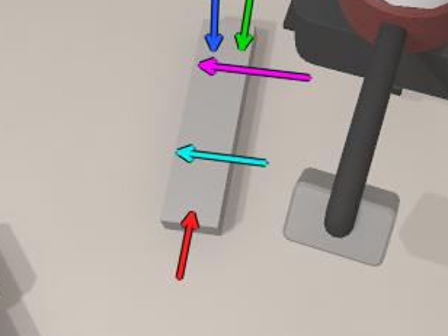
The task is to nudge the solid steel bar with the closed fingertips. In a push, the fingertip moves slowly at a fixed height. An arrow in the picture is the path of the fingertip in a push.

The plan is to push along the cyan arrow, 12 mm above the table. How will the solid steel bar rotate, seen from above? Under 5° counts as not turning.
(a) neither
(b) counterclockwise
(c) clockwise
c
